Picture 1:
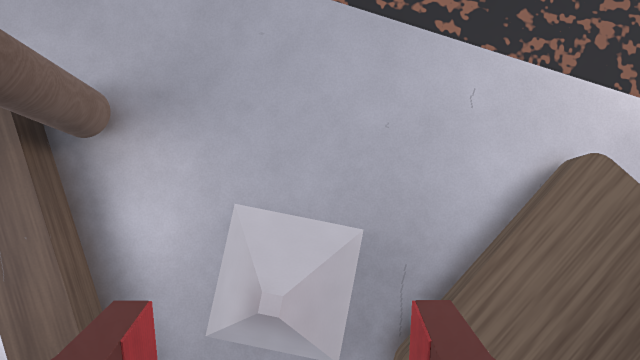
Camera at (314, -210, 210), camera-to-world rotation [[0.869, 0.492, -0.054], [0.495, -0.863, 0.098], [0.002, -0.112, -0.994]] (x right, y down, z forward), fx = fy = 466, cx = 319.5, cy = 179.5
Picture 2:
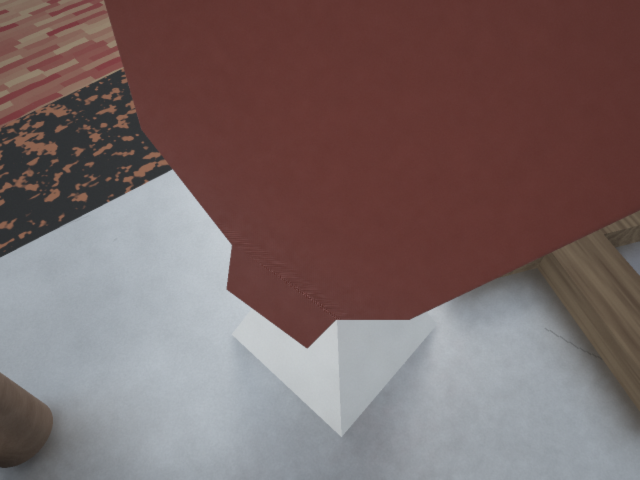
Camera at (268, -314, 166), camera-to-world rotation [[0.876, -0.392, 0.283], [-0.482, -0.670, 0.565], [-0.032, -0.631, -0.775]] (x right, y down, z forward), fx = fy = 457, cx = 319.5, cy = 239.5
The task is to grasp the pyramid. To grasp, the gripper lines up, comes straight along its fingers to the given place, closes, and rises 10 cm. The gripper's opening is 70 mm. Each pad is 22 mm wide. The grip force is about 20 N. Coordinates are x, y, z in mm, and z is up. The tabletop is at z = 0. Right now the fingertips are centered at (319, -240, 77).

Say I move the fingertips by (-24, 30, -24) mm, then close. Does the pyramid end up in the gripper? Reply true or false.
false

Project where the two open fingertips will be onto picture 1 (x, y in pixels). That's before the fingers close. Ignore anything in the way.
(166, 204) and (375, 203)

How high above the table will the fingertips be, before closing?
53 mm
